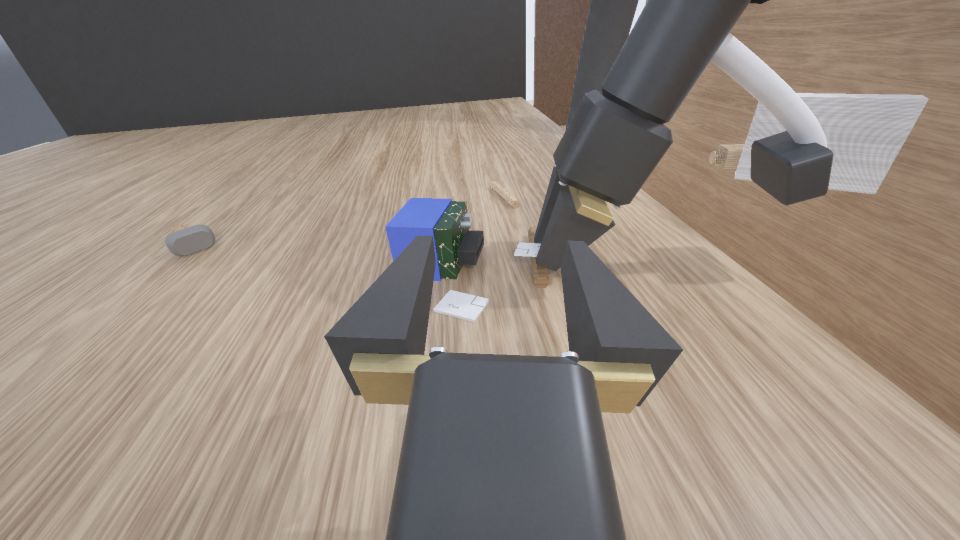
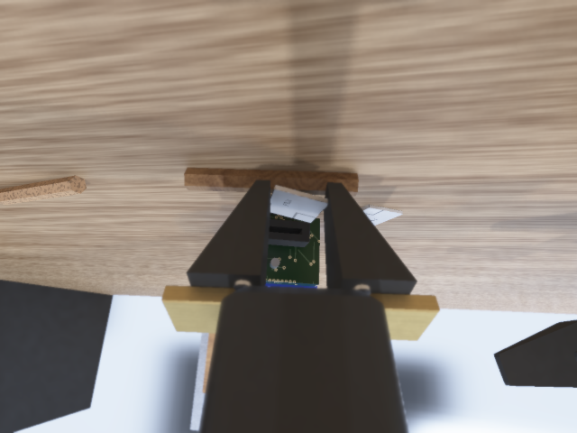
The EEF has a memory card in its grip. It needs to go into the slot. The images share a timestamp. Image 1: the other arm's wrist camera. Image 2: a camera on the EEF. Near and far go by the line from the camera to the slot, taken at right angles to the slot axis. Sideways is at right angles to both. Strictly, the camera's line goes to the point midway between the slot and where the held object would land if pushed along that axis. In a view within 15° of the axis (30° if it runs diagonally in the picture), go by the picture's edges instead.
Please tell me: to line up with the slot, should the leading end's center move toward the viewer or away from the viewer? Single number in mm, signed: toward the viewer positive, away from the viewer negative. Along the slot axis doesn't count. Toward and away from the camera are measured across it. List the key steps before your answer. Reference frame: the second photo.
The second photo: leading end at (288, 215), slot at (281, 229)
The first photo: leading end at (516, 248), slot at (479, 247)
Let g be the gap along the axis, d the offset away from the second photo's camera, and s the offset to the right in the second photo
s ≈ 0.0 mm
In the second photo it looks 8.4 mm out along the axis: 0.29 g + 0.96 d = 8.4
In the first photo it looks 28.9 mm out along the axis: 0.98 g + 0.03 d - 0.2 s = 28.9
Solving: g = 29.5 mm, d = -0.2 mm
Answer: -0.2
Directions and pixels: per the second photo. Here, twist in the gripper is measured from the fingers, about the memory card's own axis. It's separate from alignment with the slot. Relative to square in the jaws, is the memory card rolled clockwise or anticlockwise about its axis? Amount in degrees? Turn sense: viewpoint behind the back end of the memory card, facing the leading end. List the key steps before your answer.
Across its leading end, its midline runs from (266, 209) to (311, 221)
Square in the fingers, that would run from (265, 213) to (311, 217)
So it's rolled about 10° clockwise
Answer: Clockwise, 10°
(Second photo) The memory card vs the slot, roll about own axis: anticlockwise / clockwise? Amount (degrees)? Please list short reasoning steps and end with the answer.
Across its leading end, its midline runs from (266, 209) to (311, 221)
Matched to the slot, that would run from (265, 212) to (311, 217)
So it's rolled about 9° clockwise
Answer: Clockwise, 9°
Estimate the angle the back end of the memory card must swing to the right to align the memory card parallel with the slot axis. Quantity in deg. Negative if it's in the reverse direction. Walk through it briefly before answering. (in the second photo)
Leading end at (288, 215)
30 mm back along its center line: (301, 195)
If it were straight, that would be at (298, 194)
The difference has a component of 3.1 px to the right
At about 2.34 px/mm, that's 3.1 / 2.34 = 1.3 mm
Its back end leans asin(1.3 / 30) = 2° that way, so its leading end points to the left
Answer: -2
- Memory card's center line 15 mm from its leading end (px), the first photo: (535, 249)
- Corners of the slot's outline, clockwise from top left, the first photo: (482, 237), (482, 241), (476, 257), (476, 253)
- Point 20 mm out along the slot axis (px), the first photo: (504, 248)
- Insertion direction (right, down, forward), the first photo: [-0.98, -0.06, 0.20]
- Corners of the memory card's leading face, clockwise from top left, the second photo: (266, 207), (311, 219), (310, 222), (265, 211)
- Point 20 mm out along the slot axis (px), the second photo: (286, 220)
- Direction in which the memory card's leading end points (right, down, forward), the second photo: [-0.16, 0.28, 0.95]
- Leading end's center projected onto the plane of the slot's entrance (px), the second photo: (281, 230)
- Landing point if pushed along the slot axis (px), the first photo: (479, 247)
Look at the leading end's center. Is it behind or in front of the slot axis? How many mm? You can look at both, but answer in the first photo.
0.0 mm
